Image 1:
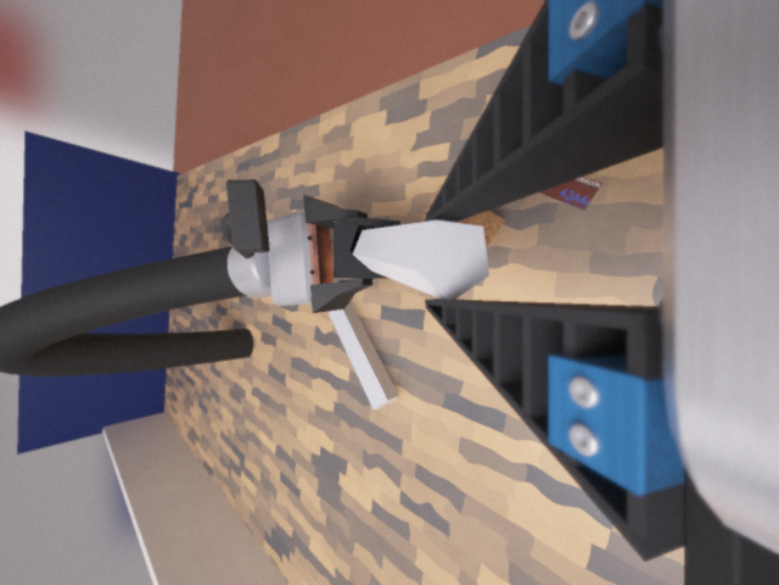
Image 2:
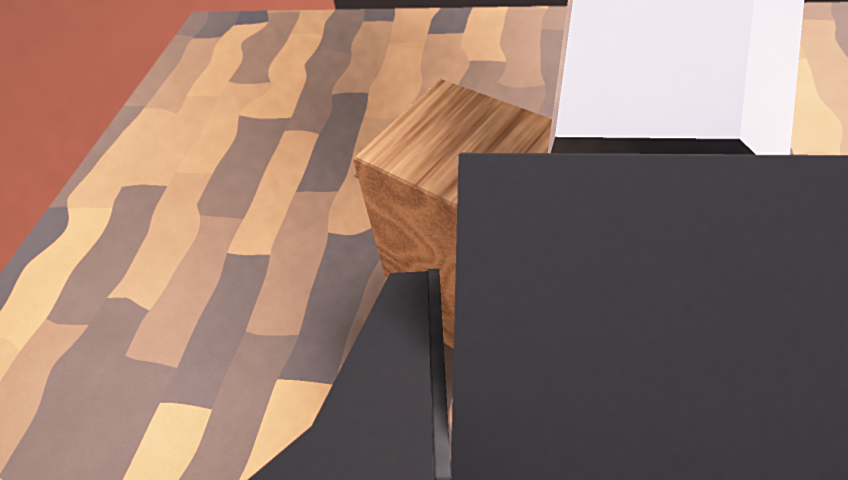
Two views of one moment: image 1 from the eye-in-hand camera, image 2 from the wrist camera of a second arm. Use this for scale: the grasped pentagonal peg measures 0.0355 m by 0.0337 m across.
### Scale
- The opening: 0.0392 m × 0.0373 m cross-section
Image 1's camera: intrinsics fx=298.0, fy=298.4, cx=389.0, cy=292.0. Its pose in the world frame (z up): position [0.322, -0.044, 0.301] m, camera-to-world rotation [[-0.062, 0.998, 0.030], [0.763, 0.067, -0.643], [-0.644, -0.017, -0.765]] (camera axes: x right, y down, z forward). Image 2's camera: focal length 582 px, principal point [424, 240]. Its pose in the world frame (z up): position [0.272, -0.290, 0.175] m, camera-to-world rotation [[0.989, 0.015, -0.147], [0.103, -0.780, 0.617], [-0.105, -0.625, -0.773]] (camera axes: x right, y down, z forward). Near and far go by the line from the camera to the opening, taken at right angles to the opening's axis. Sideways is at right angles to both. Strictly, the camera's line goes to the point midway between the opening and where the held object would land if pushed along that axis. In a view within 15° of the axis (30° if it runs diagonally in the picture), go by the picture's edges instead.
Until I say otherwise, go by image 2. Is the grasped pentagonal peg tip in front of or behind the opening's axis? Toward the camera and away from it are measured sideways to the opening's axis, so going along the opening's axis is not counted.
Behind
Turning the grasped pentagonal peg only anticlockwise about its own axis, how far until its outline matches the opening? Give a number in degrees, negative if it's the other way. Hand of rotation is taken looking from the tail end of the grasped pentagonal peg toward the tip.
3
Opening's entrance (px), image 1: [371, 244]
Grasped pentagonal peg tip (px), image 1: [373, 249]
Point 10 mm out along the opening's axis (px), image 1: [374, 243]
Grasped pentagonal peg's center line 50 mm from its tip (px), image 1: [390, 251]
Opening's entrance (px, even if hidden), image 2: [620, 201]
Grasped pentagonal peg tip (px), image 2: [652, 168]
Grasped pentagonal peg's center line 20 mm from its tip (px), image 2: [666, 40]
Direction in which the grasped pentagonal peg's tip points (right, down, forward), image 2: [-0.15, 0.98, -0.09]
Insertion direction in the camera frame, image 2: [-0.03, 0.99, -0.11]
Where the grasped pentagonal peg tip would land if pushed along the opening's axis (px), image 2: [652, 202]
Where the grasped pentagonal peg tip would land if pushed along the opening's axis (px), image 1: [372, 249]
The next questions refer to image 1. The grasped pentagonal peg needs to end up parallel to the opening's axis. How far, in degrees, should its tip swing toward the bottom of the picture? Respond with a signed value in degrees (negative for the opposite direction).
6
